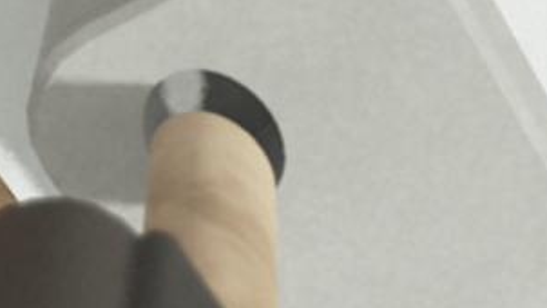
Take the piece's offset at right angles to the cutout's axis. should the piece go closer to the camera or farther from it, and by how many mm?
closer to the camera, 0.6 mm
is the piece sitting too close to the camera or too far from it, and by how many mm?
too far from the camera, 0.6 mm
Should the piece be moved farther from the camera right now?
No
